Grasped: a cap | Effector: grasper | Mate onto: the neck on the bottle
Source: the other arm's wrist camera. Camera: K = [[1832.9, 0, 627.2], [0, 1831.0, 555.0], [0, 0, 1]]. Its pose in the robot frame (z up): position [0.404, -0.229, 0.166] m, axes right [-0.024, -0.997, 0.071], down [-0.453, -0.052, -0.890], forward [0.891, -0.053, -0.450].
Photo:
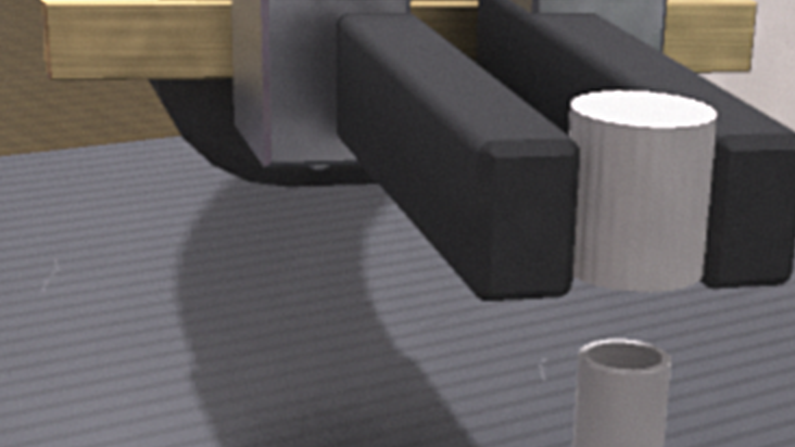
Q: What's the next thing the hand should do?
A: It's lined up and straight, so push it straight on.
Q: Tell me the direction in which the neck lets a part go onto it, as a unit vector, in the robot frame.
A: [0.00, 0.00, -1.00]
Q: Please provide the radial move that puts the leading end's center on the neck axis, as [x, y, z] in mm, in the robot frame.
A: [0.4, 0.1, 0.0]
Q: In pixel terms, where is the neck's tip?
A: (624, 355)
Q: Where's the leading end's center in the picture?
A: (632, 269)
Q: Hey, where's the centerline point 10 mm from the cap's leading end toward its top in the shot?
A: (638, 190)
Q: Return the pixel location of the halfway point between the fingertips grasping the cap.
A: (647, 220)
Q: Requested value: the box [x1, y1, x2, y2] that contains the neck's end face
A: [578, 339, 670, 372]
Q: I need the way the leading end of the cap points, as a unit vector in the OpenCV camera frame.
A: [-0.07, 0.89, 0.45]
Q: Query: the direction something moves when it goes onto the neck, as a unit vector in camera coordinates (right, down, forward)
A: [-0.07, 0.89, 0.45]
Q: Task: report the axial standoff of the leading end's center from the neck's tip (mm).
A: 11.6
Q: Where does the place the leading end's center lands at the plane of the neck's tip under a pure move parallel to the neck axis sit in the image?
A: (625, 356)
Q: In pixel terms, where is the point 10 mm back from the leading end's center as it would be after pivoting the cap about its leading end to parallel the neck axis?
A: (638, 190)
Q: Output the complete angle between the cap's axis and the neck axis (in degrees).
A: 0
